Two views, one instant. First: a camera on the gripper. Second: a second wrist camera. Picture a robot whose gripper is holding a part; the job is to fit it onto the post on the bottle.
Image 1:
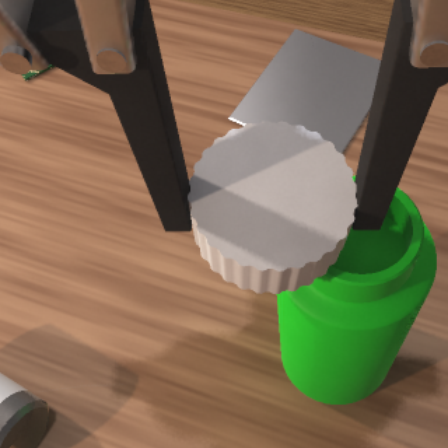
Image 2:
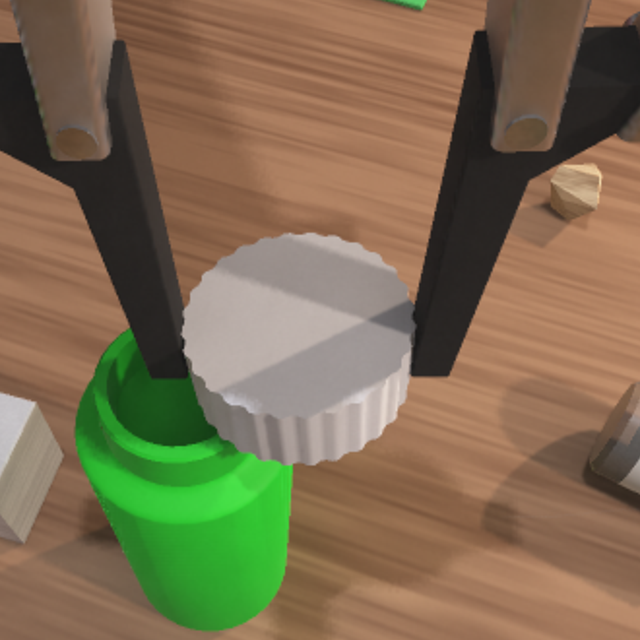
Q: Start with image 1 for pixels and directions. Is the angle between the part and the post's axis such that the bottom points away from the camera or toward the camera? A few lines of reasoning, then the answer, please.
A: If it were straight, the part would be seen about 30° from end-on
It's seen about 26° from end-on
Its top leans 30 - 26 = 4° toward the camera, so its bottom points away from the camera
So: Away
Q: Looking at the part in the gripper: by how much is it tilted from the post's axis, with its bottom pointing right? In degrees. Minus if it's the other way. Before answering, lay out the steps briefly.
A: Bottom at (269, 221)
10 mm back along its center line: (271, 203)
If it were straight, that would be at (268, 200)
The difference has a component of 3.8 px right
At about 4.19 px/mm, that's 3.8 / 4.19 = 0.9 mm
Its top leans asin(0.9 / 10) = 5° that way, so its bottom points left
So: -5
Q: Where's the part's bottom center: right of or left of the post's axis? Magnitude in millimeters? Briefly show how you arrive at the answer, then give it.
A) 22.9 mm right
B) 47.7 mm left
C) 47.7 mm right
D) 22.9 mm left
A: Bottom at (269, 221), post at (359, 227)
Gap along the axis ≈ 4.2 mm
Pushed straight on, it lands at (270, 229)
Its miss has a component of 89.0 px left
Scale that way ≈ 3.89 px/mm
Offset = 89.0 / 3.89 = 22.9 mm
So: D
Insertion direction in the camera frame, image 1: [0.08, 0.42, 0.91]
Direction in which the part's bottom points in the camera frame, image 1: [0.00, 0.35, 0.94]
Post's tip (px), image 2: (177, 382)
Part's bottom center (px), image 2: (301, 371)
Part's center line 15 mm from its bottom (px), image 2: (296, 320)
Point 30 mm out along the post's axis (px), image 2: (158, 284)
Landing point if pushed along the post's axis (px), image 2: (300, 383)
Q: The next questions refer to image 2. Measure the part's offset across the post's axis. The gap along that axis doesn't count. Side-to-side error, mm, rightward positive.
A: 22.9 mm
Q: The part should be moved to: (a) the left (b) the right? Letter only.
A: a
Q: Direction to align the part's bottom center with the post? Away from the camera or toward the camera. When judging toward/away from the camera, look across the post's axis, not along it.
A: Away
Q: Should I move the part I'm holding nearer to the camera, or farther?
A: I should move it farther.
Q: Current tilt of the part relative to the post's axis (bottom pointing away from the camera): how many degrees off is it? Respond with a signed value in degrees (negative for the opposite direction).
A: -4
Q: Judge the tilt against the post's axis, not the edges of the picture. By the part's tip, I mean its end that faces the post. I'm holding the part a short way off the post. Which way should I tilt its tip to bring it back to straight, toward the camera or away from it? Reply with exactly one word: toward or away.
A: away
